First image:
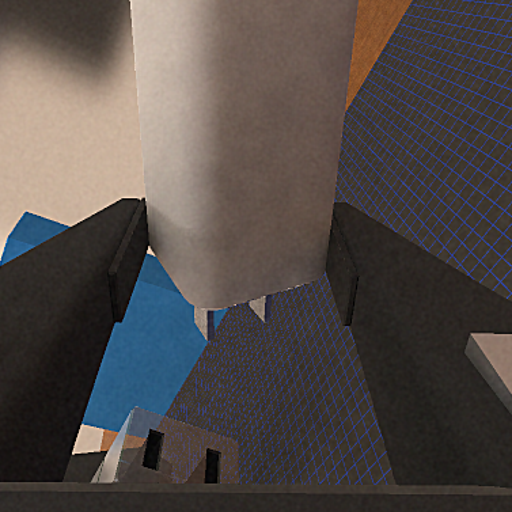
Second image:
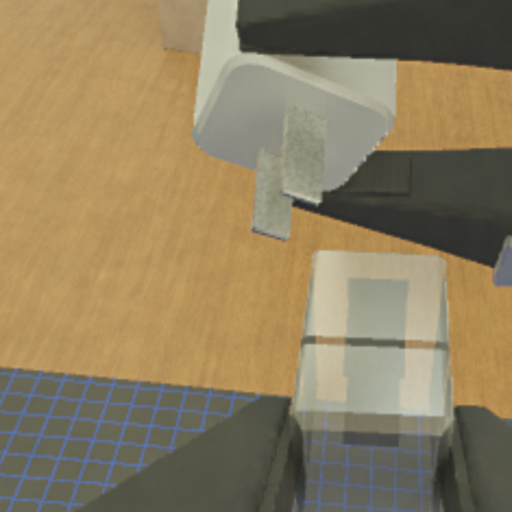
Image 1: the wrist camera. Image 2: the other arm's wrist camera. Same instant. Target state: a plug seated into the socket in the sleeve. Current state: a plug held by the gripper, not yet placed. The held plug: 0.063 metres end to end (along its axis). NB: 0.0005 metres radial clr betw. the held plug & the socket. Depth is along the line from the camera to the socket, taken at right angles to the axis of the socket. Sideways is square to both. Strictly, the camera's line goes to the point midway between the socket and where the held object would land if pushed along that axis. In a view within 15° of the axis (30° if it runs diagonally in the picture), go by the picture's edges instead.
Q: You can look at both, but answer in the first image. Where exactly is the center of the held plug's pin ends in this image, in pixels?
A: (232, 322)
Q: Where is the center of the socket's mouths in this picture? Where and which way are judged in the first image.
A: (183, 458)
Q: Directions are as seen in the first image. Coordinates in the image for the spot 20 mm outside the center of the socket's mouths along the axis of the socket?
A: (228, 393)
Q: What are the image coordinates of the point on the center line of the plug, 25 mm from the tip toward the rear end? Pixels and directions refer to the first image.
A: (234, 213)
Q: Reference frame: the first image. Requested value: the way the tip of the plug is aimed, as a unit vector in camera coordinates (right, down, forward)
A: [-0.02, 0.90, 0.45]
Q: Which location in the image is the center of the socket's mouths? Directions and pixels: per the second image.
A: (376, 325)
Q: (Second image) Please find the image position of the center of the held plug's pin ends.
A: (284, 218)
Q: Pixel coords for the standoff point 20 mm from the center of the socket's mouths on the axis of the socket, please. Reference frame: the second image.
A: (379, 240)
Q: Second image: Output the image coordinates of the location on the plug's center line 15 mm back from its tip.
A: (290, 137)
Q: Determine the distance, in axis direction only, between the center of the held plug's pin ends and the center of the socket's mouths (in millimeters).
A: 23
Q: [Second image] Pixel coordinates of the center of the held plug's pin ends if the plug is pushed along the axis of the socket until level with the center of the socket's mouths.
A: (265, 314)
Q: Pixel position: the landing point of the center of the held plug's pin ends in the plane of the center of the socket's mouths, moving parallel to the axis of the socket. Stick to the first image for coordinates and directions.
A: (186, 395)
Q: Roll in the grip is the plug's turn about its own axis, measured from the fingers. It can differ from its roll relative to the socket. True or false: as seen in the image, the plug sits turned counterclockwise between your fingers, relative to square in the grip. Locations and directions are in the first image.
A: True
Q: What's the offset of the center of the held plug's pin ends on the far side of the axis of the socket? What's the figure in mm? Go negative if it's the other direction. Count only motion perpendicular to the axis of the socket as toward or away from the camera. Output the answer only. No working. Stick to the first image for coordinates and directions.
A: 14
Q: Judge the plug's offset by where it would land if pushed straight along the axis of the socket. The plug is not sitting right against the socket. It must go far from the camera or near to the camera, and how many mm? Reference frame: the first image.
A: Near to the camera, by 14 mm.
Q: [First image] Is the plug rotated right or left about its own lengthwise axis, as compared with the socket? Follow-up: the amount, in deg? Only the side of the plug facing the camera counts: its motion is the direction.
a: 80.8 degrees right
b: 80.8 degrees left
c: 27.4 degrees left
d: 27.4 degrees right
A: d
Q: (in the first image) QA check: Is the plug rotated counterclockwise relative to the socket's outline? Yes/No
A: Yes
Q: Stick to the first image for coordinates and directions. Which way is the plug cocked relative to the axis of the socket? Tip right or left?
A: right
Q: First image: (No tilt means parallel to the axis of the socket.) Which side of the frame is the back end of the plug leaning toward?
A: Left
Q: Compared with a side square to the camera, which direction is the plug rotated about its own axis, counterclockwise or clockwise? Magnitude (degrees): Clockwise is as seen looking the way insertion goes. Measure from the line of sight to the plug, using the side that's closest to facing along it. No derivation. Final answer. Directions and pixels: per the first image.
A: 27.4 degrees counterclockwise
